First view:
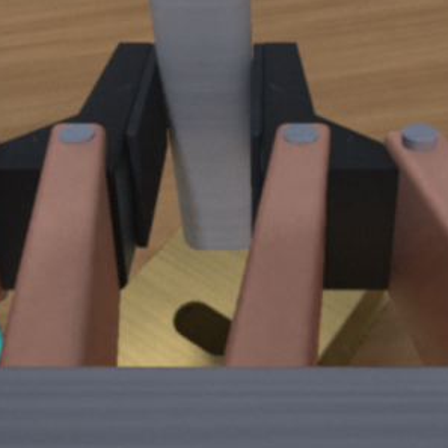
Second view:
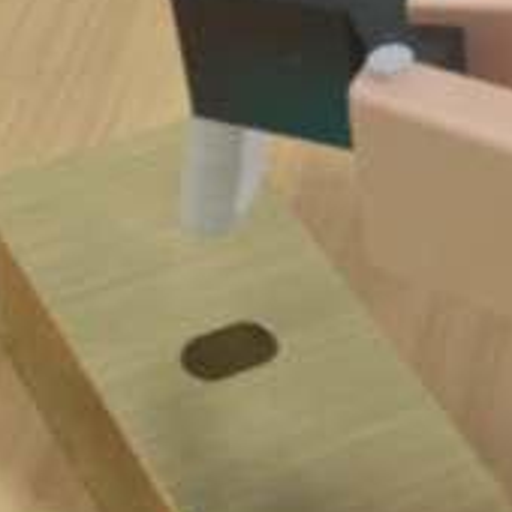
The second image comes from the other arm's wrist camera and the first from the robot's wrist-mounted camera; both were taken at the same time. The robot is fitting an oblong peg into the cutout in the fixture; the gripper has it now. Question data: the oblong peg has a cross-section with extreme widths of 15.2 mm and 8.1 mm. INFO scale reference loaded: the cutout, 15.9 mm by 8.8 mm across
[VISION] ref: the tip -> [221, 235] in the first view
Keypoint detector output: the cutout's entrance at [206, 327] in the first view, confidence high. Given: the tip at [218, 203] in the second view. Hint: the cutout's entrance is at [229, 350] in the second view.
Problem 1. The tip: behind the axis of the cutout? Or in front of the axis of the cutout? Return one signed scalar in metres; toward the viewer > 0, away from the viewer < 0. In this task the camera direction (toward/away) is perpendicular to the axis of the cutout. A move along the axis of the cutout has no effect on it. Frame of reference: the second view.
-0.0060

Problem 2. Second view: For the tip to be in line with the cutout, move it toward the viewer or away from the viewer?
Toward

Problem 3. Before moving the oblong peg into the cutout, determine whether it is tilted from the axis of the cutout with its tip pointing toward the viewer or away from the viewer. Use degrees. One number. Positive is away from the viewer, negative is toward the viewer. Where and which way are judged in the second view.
+1

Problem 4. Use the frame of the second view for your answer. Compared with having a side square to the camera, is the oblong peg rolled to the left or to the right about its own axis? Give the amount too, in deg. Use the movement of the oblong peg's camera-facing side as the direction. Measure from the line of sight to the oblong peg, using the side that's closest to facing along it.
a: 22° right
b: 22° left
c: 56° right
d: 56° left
b

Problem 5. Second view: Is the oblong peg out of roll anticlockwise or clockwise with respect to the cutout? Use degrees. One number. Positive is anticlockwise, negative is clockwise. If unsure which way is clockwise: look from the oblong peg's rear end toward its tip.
+35

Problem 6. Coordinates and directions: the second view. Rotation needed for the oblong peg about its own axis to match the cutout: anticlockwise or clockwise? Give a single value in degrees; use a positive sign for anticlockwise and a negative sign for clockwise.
-35

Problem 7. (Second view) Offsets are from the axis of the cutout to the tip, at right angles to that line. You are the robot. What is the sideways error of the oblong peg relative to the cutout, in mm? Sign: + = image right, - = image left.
-5.0 mm

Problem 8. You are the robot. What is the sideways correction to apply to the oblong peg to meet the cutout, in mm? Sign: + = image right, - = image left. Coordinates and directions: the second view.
+5.0 mm
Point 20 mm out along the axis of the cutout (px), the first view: [201, 277]
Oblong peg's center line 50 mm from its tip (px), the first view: [204, 48]
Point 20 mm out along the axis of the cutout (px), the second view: [244, 261]
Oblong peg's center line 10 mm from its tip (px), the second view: [225, 152]
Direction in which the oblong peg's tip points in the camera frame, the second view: [-0.01, 0.54, 0.84]
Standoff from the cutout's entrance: 0.0246 m
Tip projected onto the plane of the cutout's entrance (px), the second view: [202, 316]
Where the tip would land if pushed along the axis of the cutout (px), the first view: [225, 300]
